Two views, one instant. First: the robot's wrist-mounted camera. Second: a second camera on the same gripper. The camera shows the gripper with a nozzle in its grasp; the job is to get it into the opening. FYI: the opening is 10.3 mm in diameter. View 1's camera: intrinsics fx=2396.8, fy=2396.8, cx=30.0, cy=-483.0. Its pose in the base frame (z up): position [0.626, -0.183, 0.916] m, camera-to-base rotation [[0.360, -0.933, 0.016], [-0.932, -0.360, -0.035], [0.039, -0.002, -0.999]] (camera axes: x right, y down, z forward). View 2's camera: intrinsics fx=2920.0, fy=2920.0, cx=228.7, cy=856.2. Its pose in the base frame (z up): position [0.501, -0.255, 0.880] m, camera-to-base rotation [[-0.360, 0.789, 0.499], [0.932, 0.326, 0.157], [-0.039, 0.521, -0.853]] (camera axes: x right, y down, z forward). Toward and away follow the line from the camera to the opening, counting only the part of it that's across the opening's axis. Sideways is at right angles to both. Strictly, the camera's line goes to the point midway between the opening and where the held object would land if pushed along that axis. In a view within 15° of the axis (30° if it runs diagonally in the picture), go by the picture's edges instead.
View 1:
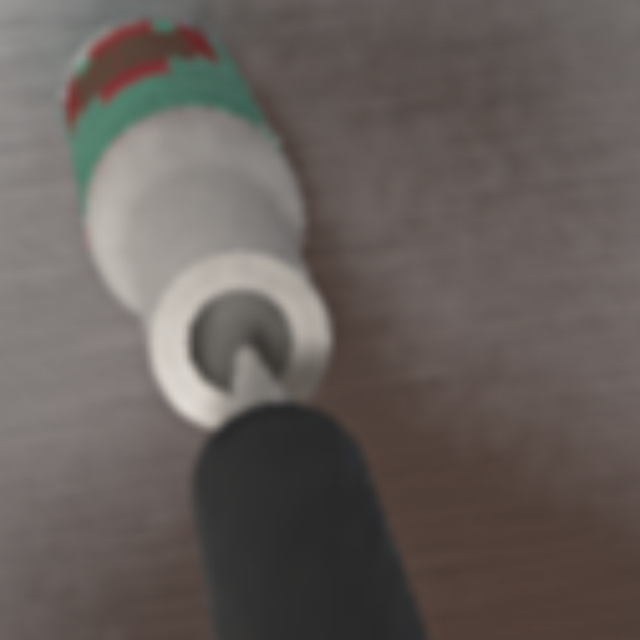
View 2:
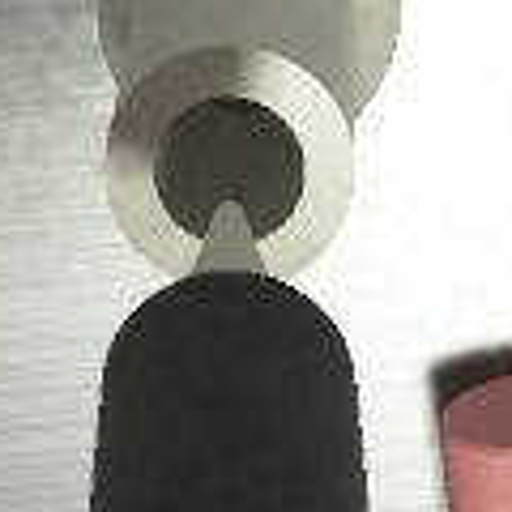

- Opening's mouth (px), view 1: (240, 342)
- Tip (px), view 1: (246, 357)
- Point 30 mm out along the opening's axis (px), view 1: (285, 465)
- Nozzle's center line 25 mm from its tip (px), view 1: (274, 463)
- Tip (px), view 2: (229, 214)
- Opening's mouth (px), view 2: (229, 172)
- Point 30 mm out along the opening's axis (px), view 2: (209, 335)
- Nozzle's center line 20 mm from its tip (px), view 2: (229, 325)
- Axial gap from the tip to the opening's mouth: 6.4 mm
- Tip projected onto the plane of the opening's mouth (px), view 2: (232, 182)
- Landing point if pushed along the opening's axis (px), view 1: (238, 334)
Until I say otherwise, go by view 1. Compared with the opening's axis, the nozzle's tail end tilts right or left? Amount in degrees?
Left, 2 deg
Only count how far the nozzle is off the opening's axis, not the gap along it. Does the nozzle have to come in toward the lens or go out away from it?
out
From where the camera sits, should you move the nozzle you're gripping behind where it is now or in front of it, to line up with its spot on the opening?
Behind
